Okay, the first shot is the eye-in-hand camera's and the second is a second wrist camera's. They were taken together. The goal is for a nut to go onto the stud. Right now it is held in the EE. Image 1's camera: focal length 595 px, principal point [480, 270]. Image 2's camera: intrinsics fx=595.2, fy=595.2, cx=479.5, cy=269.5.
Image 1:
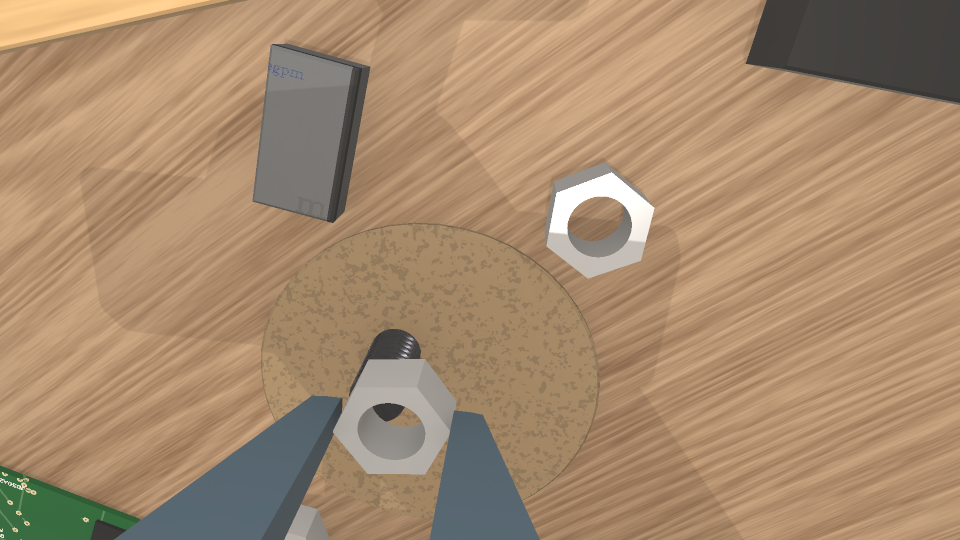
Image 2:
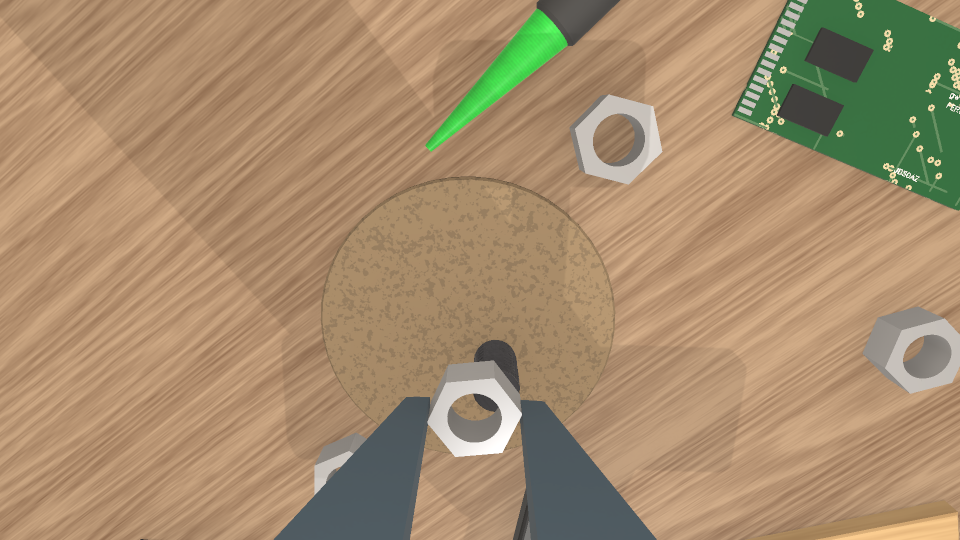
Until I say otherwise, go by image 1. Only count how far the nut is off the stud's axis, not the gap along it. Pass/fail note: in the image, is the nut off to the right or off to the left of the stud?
Off to the right

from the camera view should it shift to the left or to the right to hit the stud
to the left

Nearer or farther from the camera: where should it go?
farther

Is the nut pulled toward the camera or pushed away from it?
pulled

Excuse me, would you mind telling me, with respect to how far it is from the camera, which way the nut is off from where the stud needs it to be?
Too near the camera
